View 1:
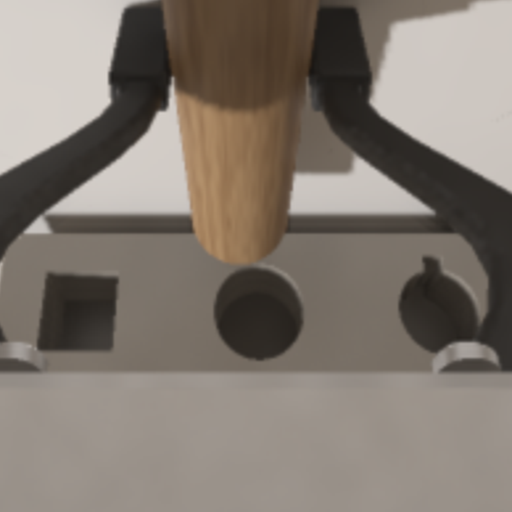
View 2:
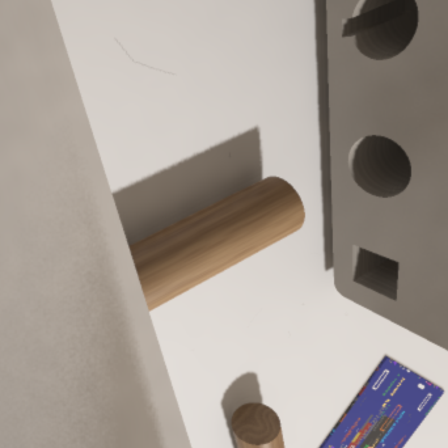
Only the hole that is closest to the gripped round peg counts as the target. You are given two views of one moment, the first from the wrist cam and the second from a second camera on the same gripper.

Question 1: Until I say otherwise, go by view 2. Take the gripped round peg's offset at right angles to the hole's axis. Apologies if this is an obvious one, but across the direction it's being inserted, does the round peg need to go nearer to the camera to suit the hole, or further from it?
nearer

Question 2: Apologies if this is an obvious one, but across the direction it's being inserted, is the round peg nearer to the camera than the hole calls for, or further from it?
further
